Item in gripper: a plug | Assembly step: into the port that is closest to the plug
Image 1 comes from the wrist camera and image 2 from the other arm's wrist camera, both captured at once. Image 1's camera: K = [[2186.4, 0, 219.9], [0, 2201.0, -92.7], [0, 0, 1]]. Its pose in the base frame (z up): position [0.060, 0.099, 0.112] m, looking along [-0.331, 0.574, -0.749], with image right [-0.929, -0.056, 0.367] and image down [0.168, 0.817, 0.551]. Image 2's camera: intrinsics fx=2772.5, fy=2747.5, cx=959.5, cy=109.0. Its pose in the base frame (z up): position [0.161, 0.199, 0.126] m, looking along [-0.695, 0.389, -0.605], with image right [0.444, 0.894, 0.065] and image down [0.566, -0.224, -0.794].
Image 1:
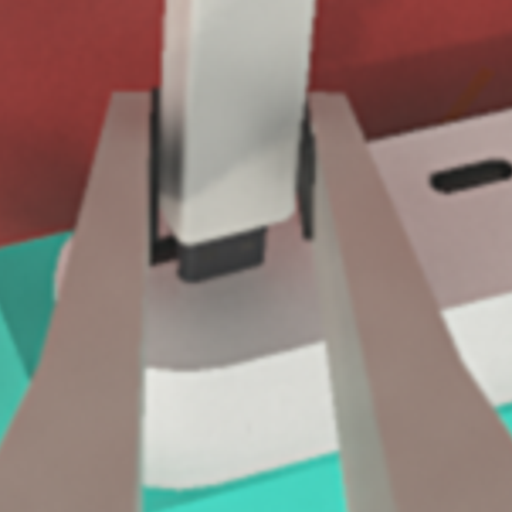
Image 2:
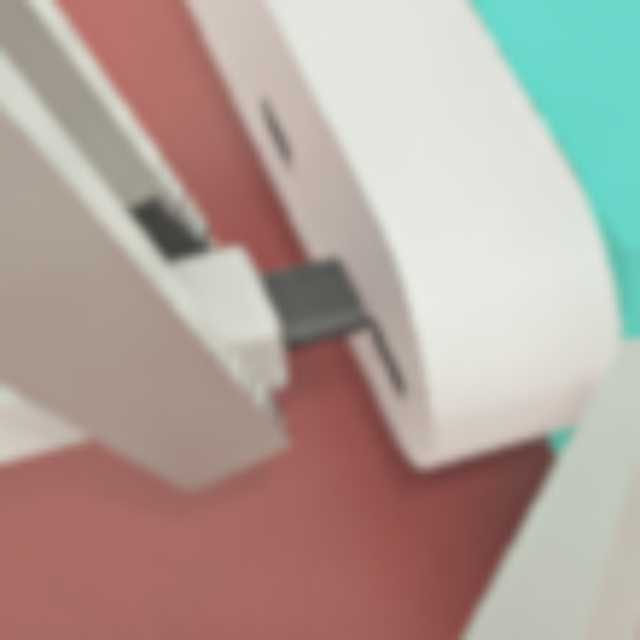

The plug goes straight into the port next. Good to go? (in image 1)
No. Shift the plug 4.5 mm left and 3.7 mm to the far side. Then push it straight in.
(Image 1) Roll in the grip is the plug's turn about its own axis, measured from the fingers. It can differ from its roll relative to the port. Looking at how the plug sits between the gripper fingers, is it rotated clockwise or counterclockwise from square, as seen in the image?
Counterclockwise
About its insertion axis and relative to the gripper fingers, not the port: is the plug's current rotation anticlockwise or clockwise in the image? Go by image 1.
anticlockwise
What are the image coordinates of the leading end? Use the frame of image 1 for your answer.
(220, 267)
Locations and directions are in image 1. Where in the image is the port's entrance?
(172, 247)
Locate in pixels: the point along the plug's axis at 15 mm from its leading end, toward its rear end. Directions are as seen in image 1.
(230, 140)
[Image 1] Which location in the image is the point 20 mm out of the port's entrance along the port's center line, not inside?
(181, 77)
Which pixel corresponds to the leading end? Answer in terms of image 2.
(353, 292)
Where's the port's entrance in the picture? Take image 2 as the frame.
(387, 358)
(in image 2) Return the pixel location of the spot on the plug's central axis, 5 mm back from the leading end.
(289, 309)
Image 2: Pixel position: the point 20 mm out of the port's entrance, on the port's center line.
(126, 428)
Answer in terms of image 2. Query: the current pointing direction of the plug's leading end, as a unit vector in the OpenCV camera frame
[0.89, -0.23, 0.39]
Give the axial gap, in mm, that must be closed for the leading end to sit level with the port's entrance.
1.5 mm
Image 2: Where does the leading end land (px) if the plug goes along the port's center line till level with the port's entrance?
(372, 287)
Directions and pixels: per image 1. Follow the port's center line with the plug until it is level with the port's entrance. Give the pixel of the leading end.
(220, 280)
